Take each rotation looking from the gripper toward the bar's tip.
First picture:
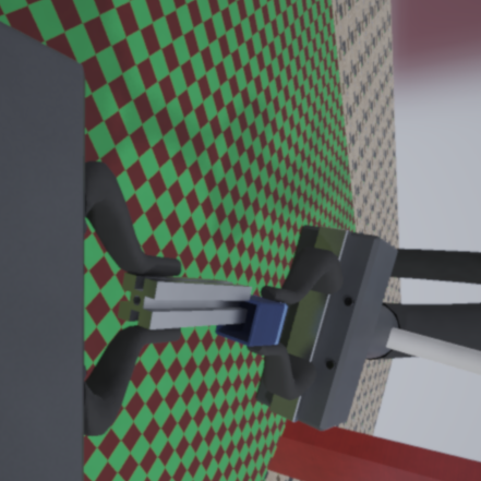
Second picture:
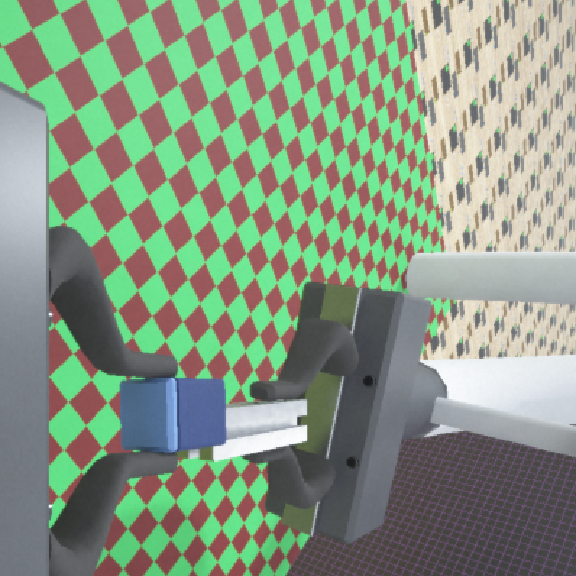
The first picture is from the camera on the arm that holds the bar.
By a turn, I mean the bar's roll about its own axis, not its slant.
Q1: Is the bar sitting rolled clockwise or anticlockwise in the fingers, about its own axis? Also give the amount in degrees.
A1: clockwise, 13 deg
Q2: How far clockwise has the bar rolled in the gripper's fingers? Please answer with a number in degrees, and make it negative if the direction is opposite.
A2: 13
